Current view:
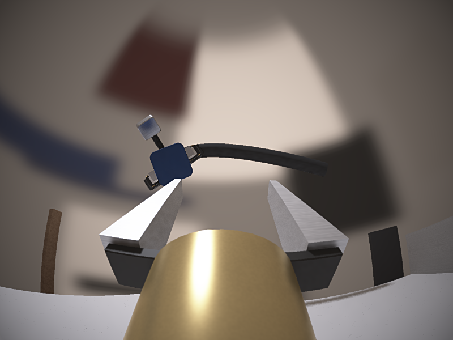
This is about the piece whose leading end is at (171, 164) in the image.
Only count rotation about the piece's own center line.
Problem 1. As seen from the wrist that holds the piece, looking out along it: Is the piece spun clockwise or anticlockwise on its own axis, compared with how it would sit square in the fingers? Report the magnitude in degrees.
Anticlockwise, 12°
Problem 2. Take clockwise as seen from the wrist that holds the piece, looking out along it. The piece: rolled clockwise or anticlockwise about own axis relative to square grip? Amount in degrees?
Anticlockwise, 12°
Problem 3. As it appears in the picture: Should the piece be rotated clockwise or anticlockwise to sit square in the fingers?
Anticlockwise
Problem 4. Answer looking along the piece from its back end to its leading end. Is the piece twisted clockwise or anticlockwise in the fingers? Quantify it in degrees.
Anticlockwise, 12°
